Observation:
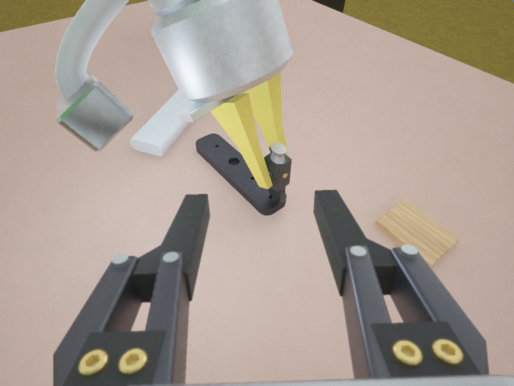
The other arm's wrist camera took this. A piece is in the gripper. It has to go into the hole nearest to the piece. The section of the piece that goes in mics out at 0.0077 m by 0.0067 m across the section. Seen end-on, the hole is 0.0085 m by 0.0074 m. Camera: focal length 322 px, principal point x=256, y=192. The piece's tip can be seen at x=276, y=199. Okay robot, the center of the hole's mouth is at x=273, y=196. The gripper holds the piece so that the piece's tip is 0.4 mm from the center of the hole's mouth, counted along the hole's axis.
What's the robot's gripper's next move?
Tilt the piece's tail end 2 deg right and 4 deg farther from the camera, pivoting on its tip. Shift the piece 3 mm left and 3 mm farther from the camera. Then guide it straight in.
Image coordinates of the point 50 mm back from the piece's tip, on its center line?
x=278, y=159
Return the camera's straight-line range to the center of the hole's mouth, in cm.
28.3 cm
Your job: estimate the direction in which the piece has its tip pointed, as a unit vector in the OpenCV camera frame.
[0.02, 0.62, 0.79]
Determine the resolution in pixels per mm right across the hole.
1.1
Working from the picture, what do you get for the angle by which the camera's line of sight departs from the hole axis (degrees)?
41 deg
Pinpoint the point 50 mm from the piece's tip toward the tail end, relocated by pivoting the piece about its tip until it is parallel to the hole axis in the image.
x=280, y=156
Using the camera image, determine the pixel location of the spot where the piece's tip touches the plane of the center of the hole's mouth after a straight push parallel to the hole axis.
x=276, y=199
